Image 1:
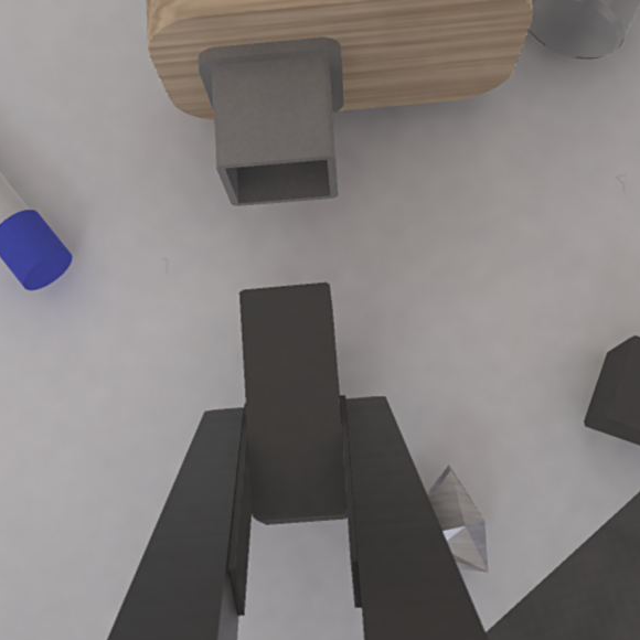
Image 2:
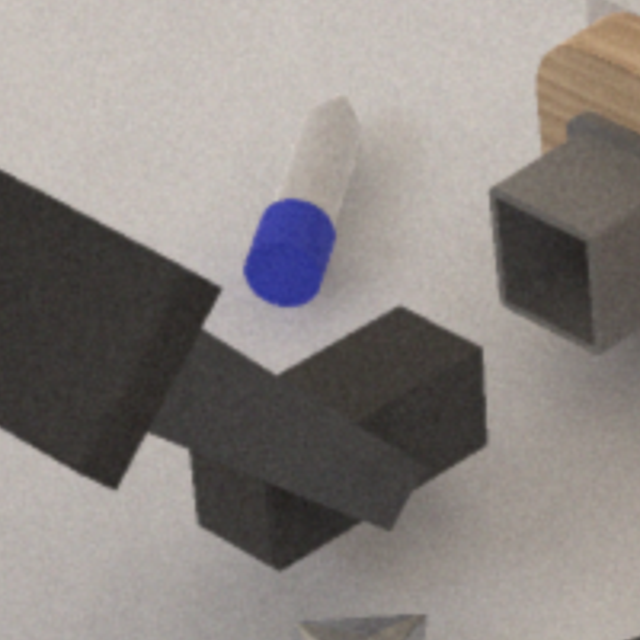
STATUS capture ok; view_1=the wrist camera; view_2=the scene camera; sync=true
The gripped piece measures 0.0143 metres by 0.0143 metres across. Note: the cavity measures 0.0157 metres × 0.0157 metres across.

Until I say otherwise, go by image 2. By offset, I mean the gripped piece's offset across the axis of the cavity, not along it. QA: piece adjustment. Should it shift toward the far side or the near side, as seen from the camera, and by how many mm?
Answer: Near side, 4.0 mm
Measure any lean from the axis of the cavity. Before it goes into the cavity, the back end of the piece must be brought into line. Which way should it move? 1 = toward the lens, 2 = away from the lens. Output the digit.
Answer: 2
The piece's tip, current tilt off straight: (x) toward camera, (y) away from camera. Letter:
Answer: y
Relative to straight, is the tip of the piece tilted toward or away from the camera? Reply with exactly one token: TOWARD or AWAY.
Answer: AWAY
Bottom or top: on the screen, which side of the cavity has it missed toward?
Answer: bottom
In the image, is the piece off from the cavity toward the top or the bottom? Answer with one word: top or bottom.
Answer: bottom
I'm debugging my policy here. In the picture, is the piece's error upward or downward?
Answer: Downward
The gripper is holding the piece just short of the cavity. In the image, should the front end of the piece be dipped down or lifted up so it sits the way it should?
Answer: up
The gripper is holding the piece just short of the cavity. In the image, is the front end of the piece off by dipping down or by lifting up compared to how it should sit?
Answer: down
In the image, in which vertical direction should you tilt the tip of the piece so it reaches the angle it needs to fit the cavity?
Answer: Up
